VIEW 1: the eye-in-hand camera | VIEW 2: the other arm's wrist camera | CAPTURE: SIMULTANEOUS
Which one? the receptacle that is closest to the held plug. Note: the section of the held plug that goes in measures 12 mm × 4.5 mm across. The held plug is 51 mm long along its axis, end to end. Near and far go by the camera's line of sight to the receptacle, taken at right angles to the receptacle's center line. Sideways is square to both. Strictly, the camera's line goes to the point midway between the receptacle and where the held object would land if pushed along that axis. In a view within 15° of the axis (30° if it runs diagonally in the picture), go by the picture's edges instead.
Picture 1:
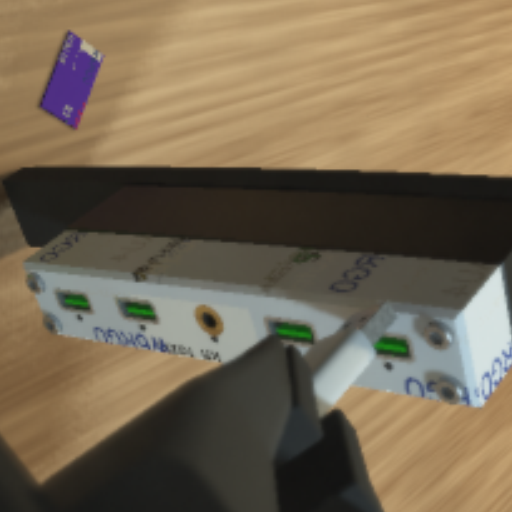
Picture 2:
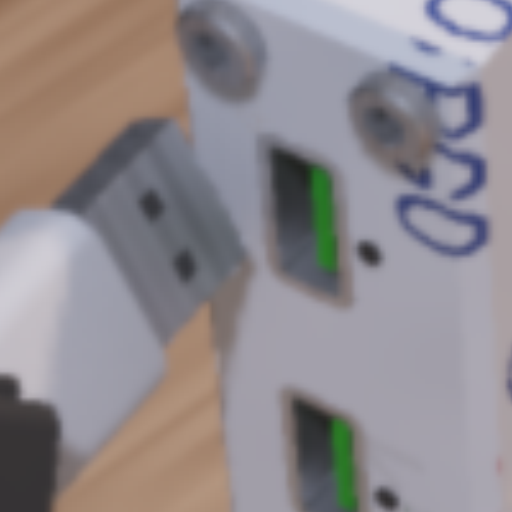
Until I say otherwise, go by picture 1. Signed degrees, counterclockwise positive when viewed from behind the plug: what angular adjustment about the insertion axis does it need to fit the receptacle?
-27
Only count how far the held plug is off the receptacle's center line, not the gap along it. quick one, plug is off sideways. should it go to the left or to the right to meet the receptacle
to the right
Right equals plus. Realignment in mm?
5.9 mm
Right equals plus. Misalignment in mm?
-5.9 mm
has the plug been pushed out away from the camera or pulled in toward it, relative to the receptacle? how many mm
pulled in toward the camera, 6.3 mm
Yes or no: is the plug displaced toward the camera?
Yes
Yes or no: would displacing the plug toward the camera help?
No
